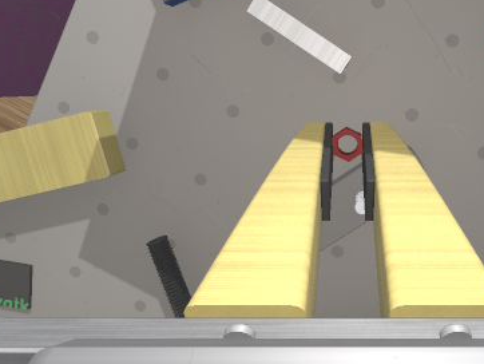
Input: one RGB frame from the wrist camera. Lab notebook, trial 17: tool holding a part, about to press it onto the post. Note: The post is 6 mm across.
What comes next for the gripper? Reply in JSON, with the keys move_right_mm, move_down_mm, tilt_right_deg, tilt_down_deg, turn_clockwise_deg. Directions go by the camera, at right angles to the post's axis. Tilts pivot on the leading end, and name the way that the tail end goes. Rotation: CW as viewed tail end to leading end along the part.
{"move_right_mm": 4.3, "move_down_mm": 30.5, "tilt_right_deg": -3, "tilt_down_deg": 0, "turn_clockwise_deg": 0}
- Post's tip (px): (362, 207)
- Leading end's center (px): (347, 142)
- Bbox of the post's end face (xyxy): [355, 200, 369, 214]
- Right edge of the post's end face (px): (369, 207)
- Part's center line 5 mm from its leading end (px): (347, 145)
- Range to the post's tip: 16.4 cm
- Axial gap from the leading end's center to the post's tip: 25 mm
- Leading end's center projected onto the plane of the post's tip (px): (351, 133)
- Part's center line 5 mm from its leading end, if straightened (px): (346, 145)
